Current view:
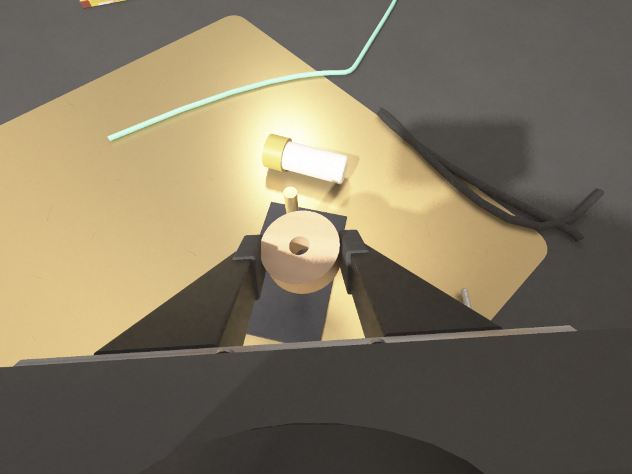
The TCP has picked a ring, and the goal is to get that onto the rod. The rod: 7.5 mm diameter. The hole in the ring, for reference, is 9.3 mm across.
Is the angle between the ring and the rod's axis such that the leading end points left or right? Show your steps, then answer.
Leading end at (304, 257)
10 mm back along its center line: (300, 249)
If it were straight, that would be at (303, 248)
The difference has a component of 2.9 px left
At about 2.2 px/mm, that's 2.9 / 2.2 = 1.3 mm
Its back end leans asin(1.3 / 10) = 7° that way, so its leading end points right
Final answer: right
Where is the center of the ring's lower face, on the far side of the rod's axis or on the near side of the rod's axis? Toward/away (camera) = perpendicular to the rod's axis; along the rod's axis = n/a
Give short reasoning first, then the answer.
Leading end at (304, 257), rod at (290, 192)
Gap along the axis ≈ 2.5 mm
Pushed straight on, it lands at (304, 259)
Its miss has a component of 68.2 px to the near side
Scale that way ≈ 1.69 px/mm
Offset = 68.2 / 1.69 = 40.4 mm
Final answer: near side
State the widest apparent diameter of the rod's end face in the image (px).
14
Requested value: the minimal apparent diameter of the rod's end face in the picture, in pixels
11
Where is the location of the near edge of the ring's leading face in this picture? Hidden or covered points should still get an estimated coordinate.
(308, 293)
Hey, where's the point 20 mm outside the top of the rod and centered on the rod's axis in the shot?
(287, 168)
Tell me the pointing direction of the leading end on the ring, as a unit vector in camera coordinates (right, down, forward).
[0.13, 0.45, 0.89]
